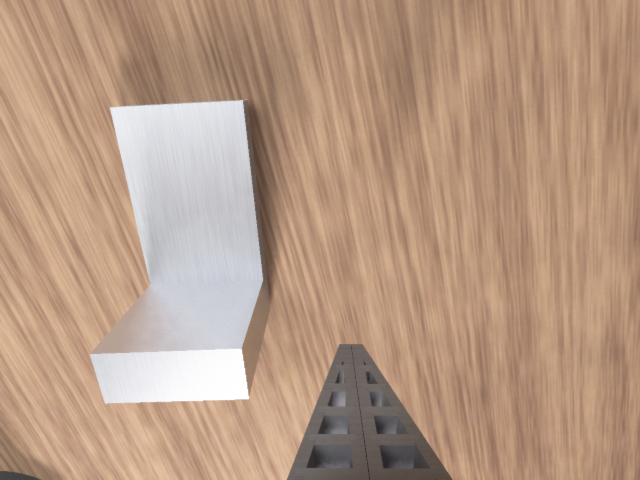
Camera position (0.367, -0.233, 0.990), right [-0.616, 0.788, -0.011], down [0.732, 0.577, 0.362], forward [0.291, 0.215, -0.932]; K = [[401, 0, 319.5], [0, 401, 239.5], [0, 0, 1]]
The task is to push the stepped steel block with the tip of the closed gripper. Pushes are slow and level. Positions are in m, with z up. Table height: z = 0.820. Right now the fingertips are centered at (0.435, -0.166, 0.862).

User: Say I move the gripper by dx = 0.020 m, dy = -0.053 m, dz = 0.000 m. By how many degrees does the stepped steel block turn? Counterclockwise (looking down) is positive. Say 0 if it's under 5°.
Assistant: 0

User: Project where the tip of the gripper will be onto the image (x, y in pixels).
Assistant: (205, 310)
